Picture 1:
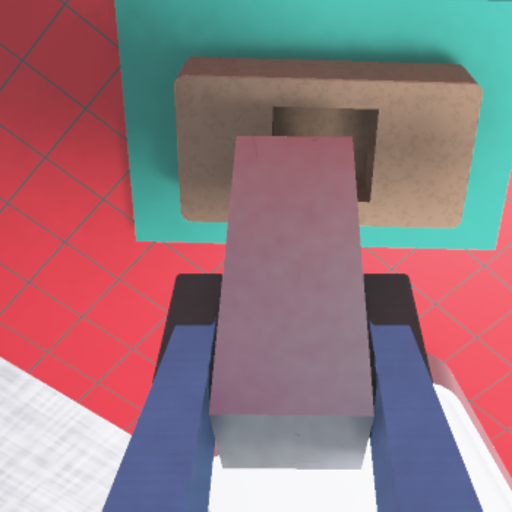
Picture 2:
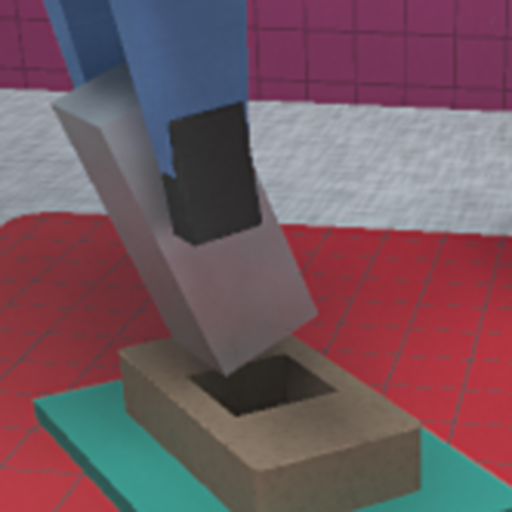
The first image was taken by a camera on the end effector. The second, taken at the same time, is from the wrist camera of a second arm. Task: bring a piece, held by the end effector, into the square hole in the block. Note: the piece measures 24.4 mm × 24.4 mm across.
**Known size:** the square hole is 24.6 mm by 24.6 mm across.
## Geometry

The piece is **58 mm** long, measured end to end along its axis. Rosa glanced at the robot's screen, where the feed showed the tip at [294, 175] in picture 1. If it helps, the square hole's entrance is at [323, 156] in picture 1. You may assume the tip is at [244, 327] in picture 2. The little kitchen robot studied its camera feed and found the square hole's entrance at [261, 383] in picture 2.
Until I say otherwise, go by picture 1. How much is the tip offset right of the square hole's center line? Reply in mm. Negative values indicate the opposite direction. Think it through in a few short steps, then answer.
Tip at [294, 175], square hole at [323, 156]
Gap along the axis ≈ 10.7 mm
Pushed straight in, it lands at [294, 154]
Its miss has a component of 28.9 px left
Scale that way ≈ 4.17 px/mm
Offset = 28.9 / 4.17 = 6.9 mm
Answer: -6.9
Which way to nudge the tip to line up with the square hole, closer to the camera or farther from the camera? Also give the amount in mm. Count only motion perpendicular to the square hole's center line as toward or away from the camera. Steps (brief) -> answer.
Picture 1: tip at [294, 175], square hole at [323, 156]
Picture 2: tip at [244, 327], square hole at [261, 383]
Let g be the gap along the axis, d the offset away from picture 1's camera, and s the offset to the right in picture 1
s ≈ -6.9 mm
In picture 1 it looks 3.6 mm out along the axis: 0.42 g + 0.9 d + 0.05 s = 3.6
In picture 2 it looks 12.3 mm out along the axis: 0.91 g - 0.21 d - 0.35 s = 12.3
Solving: g = 10.7 mm, d = -0.6 mm
Answer: Farther, 0.6 mm
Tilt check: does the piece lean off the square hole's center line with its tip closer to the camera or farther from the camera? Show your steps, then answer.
If it were straight, the piece would be seen about 27° from end-on
It's seen about 48° from end-on
Its tail end leans 48 - 27 = 21° farther from the camera, so its tip points closer to the camera
Answer: Closer
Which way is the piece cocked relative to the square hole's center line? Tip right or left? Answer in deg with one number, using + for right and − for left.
2
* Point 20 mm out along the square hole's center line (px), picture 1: [327, 196]
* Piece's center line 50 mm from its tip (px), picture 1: [292, 394]
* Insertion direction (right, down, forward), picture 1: [0.00, -0.43, 0.90]
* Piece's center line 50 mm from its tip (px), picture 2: [146, 122]
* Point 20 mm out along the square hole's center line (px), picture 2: [257, 296]
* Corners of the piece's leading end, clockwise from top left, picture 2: [174, 340], [263, 282], [318, 314], [225, 376]
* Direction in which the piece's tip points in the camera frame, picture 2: [0.30, 0.73, 0.62]
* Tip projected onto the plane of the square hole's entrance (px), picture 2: [247, 372]
